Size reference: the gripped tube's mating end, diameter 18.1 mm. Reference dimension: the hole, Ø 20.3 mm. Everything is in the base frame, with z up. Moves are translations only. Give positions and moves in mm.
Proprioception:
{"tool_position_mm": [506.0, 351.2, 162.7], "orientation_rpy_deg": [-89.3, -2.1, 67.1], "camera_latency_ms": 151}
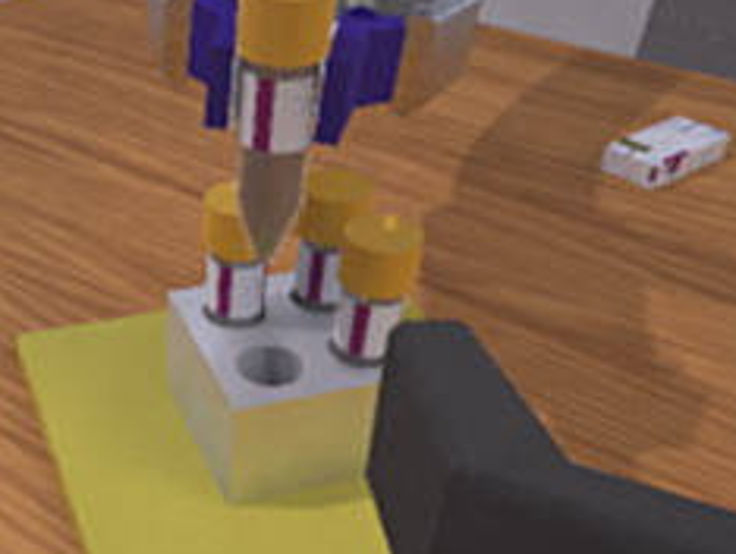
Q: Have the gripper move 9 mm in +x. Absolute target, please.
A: [515.0, 351.2, 162.7]
